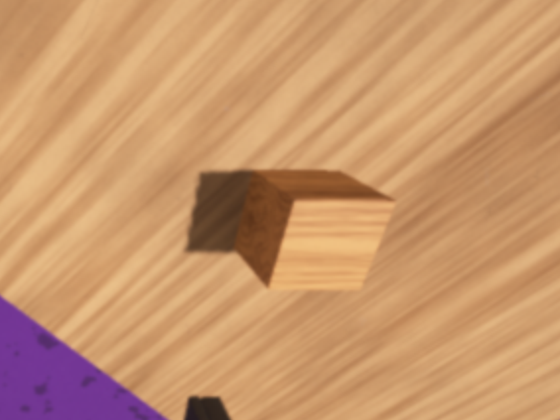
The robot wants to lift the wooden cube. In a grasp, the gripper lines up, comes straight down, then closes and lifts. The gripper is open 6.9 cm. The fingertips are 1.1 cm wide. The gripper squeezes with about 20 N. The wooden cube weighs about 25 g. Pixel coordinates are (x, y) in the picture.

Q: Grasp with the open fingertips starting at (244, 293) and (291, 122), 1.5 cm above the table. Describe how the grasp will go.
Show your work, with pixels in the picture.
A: Way in: clear.
The fingers overlap it by 2.0 cm from their tips.
Width at the pads: 3.4 cm
Once gripped, the pads press on it head-on.
Weight: about 25 g
Center of mass: (304, 227), 1.6 cm horizontally from the middle of where it's gripped
The pads can hold that.
Answer: It's held firmly, and lifts cleanly.
